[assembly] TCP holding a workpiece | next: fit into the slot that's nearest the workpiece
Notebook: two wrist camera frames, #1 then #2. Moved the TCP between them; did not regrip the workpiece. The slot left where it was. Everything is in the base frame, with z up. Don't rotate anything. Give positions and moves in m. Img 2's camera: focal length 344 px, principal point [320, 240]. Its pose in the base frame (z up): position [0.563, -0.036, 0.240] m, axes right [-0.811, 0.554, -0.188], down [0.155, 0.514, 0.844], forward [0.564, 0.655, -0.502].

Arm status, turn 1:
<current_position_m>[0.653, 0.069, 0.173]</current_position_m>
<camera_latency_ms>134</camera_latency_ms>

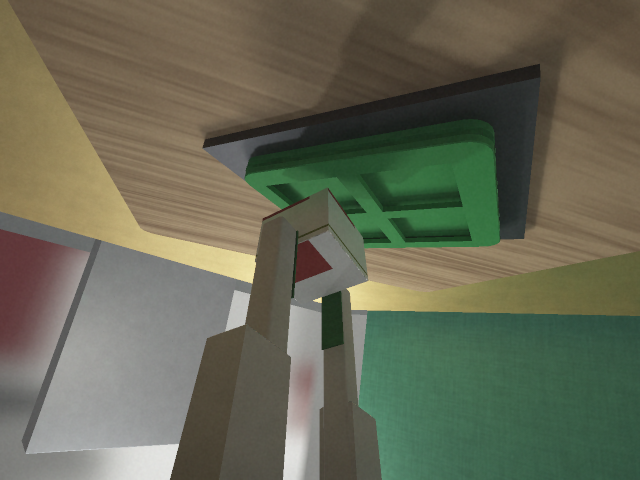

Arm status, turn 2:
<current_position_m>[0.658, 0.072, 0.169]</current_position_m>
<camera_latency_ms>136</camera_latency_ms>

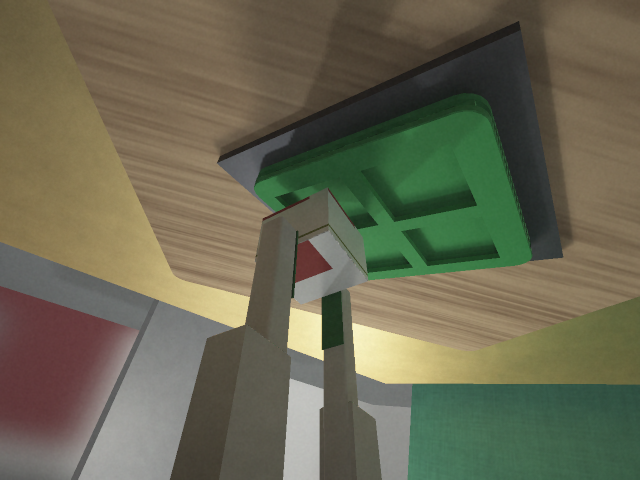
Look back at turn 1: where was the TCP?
[0.653, 0.069, 0.173]
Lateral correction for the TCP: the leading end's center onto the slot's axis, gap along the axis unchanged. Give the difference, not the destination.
[-0.006, 0.000, 0.000]
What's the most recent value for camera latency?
136 ms
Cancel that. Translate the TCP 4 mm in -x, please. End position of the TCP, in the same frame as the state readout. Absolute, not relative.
[0.654, 0.072, 0.169]
